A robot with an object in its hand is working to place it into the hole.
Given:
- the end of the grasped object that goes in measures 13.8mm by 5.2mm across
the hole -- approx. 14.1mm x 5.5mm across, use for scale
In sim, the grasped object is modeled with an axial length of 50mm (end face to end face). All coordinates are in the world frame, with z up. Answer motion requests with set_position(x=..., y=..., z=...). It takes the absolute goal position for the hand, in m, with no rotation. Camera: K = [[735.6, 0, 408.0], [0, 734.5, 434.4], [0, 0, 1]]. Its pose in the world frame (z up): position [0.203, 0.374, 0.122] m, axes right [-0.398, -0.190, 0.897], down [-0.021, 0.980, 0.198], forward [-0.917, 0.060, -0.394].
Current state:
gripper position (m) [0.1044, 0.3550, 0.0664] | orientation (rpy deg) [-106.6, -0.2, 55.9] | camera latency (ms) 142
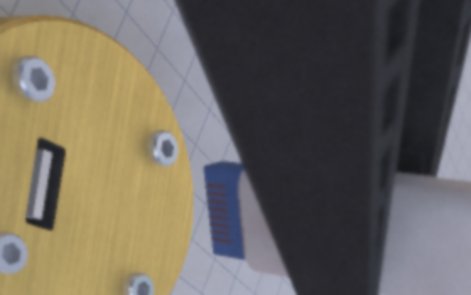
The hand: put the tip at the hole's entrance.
set_position(x=0.1116, y=0.3556, z=0.0367)
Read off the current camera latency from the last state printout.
142 ms
